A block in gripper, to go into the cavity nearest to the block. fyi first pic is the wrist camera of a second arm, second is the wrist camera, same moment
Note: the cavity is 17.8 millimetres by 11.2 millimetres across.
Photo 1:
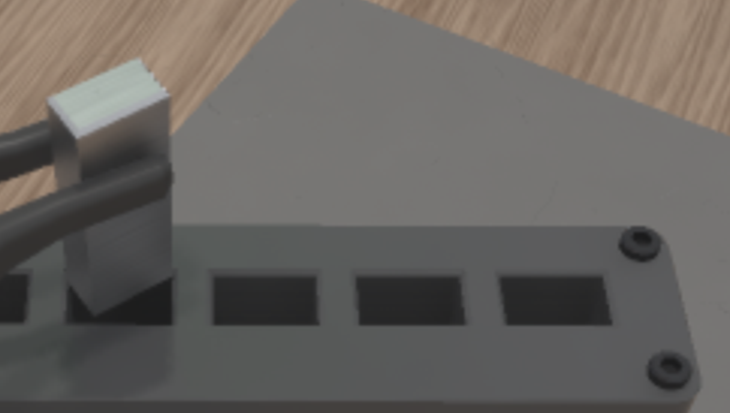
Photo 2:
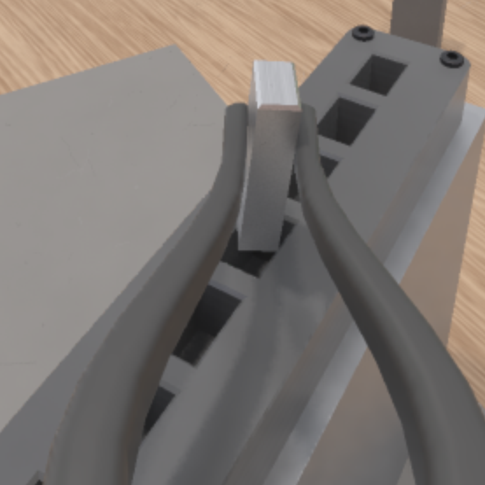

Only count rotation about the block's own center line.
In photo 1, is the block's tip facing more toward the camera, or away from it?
Away
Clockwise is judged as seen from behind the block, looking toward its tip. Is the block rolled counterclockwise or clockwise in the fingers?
Counterclockwise
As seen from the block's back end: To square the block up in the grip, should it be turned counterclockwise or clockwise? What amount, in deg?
4° clockwise
